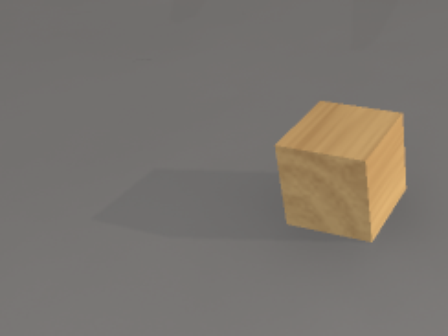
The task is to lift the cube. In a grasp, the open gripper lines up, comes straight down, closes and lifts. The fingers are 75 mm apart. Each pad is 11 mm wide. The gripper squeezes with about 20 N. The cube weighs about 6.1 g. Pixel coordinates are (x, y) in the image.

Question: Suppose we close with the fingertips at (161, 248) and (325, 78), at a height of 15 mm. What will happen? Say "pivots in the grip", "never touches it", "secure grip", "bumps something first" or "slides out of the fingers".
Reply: never touches it
